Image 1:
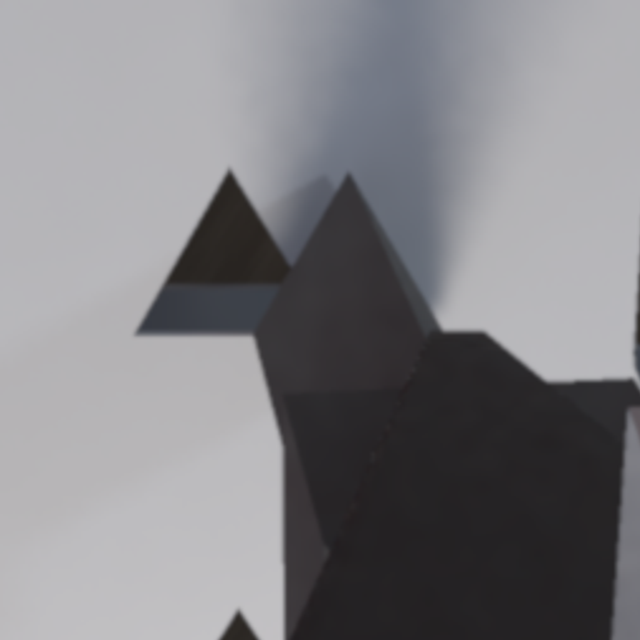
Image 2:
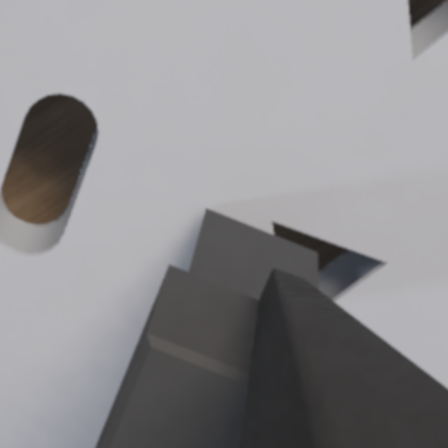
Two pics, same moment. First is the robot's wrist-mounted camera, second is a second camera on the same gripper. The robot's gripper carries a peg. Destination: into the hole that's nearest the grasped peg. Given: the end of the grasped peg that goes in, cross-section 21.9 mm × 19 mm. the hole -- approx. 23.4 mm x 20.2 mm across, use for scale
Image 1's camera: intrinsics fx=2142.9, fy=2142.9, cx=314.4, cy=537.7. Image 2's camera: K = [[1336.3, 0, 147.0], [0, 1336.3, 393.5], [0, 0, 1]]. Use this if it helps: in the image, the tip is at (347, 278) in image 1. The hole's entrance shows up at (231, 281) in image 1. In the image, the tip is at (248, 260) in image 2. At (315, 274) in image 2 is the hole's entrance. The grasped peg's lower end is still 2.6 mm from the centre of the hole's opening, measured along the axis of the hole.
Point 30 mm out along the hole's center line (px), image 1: (221, 376)
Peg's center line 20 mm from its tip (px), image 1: (373, 342)
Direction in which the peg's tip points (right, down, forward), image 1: [-0.12, -0.45, 0.89]
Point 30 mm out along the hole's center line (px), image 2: (336, 337)
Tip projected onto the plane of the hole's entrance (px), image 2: (247, 256)
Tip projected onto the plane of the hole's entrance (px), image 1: (347, 271)
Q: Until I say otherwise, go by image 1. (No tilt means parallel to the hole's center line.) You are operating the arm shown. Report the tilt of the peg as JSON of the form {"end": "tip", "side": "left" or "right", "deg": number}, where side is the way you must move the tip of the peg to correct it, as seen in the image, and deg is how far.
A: {"end": "tip", "side": "right", "deg": 7}
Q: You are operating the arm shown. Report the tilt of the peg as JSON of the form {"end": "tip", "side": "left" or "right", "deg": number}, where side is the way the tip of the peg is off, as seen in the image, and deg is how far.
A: {"end": "tip", "side": "left", "deg": 7}
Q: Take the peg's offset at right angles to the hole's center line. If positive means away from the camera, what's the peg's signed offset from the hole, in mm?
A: -1.7 mm
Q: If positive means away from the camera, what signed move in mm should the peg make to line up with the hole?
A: +1.7 mm
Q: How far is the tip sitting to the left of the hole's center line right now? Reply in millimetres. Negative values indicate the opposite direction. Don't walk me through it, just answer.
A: -13.2
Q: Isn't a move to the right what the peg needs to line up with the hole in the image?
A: No
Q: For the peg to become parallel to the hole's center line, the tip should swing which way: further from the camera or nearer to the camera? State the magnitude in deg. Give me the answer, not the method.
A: 1 deg further
